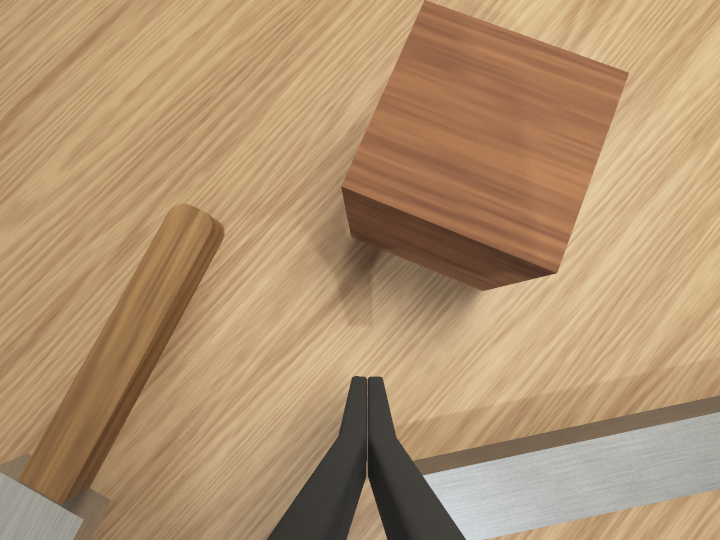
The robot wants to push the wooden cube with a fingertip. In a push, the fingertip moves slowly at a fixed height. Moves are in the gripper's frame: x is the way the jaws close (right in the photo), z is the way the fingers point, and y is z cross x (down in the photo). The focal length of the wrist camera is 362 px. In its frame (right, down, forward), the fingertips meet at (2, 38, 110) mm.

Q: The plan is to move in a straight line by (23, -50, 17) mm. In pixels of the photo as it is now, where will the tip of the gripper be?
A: (439, 224)

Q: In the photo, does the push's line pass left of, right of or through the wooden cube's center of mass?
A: Through it

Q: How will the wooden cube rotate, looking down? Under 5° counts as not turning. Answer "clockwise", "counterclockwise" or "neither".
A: neither

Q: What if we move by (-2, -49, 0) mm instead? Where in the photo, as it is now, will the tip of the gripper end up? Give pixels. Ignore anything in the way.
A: (361, 233)

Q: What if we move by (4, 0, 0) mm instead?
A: (381, 395)

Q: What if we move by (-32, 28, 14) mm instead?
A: (276, 444)

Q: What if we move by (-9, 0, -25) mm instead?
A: (328, 450)

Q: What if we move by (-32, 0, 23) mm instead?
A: (278, 360)
